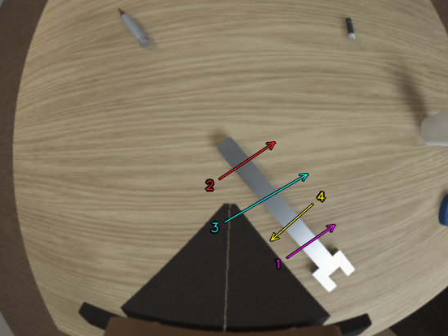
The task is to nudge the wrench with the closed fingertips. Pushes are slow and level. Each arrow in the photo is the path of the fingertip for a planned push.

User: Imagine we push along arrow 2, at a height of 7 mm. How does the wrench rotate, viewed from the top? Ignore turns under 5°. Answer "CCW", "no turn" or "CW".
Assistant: CW
